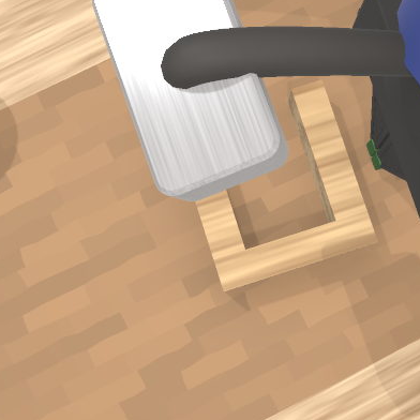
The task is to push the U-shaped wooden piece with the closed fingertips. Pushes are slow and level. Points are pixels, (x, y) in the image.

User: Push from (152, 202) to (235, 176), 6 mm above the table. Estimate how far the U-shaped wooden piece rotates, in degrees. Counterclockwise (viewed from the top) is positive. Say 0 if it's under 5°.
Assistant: -8
